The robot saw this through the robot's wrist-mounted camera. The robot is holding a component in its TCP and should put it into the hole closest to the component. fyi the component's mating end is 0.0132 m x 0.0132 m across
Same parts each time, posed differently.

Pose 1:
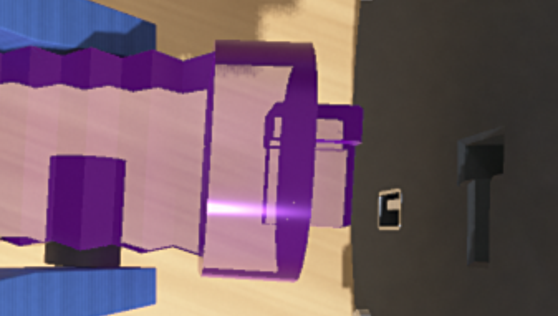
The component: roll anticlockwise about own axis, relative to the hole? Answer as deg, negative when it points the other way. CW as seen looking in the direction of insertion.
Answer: 0.0
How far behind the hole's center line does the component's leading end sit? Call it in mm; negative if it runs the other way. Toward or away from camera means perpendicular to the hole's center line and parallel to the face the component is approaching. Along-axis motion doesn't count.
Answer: 3.3
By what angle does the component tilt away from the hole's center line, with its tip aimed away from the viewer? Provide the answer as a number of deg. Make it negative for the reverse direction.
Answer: -1.3
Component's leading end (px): (349, 170)

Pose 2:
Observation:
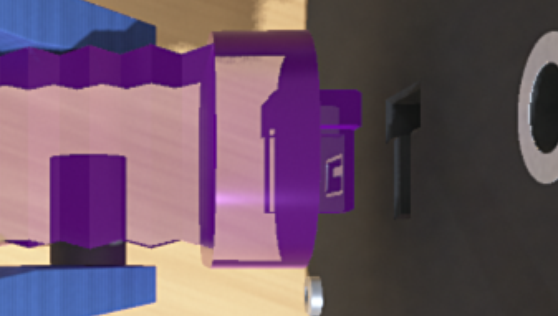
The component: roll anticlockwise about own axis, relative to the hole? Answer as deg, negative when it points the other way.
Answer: 0.0
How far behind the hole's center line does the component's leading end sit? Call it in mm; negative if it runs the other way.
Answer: 0.0
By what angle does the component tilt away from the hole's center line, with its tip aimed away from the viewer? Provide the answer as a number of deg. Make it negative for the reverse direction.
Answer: 0.0
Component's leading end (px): (349, 155)

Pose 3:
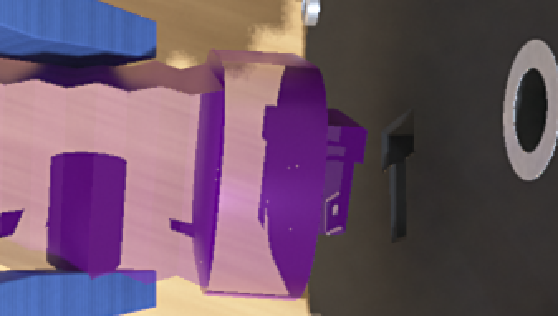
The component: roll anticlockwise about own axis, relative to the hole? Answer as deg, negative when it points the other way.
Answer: -20.9
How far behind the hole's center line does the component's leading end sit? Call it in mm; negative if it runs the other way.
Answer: -4.4
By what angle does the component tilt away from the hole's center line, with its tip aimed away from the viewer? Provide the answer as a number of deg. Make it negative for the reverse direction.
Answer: 1.8
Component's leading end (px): (347, 174)

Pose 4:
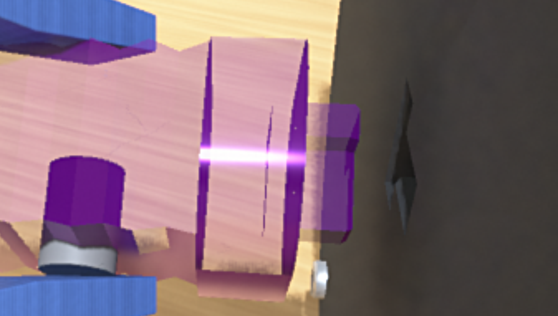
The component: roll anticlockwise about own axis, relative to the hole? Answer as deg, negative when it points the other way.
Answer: -34.6
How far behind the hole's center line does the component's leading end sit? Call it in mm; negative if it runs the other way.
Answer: 1.1
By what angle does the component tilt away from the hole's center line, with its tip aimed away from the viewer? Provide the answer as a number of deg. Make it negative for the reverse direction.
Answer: -1.4
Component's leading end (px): (350, 181)

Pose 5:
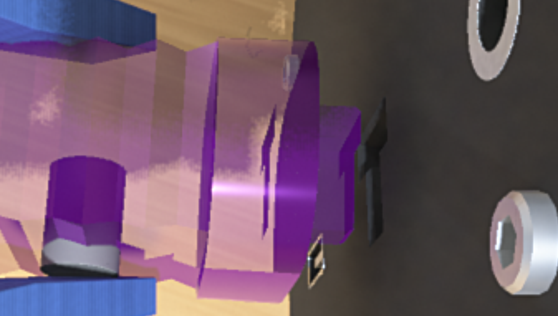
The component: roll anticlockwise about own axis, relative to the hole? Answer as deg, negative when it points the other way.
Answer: 0.5
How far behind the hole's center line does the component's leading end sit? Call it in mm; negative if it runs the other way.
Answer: -1.9
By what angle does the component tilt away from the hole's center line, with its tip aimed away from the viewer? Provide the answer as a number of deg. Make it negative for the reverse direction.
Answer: -0.7
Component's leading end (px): (349, 183)

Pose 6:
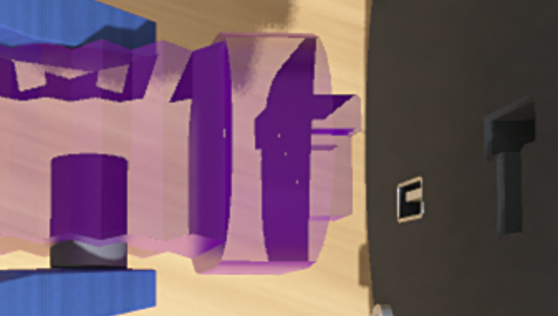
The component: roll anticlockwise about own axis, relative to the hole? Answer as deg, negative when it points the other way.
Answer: 3.0
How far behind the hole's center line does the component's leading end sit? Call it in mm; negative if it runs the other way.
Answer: 5.6
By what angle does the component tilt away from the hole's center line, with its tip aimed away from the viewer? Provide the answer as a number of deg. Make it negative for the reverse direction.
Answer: 5.0
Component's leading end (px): (345, 163)

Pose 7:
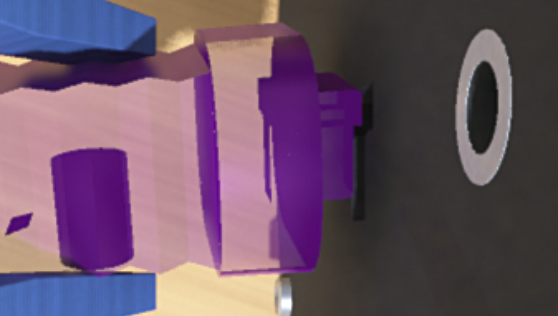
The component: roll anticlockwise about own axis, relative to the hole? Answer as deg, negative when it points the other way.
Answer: -18.1
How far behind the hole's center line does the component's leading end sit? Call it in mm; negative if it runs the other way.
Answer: 2.3
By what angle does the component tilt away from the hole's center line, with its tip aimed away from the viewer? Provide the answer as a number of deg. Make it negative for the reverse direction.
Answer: 0.6
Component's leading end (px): (348, 136)

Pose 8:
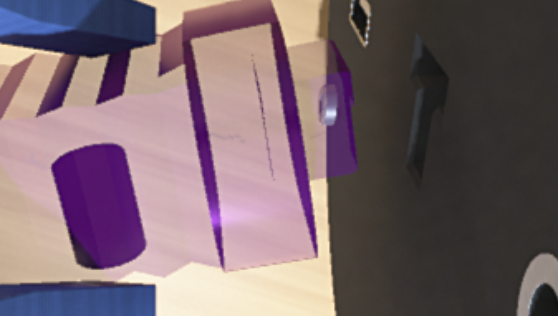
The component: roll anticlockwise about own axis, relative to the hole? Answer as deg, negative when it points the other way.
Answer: 3.3
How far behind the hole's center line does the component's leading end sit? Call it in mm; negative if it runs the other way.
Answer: 1.4
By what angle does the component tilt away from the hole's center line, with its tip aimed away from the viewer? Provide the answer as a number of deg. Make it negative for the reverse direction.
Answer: -4.4
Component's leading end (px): (348, 109)
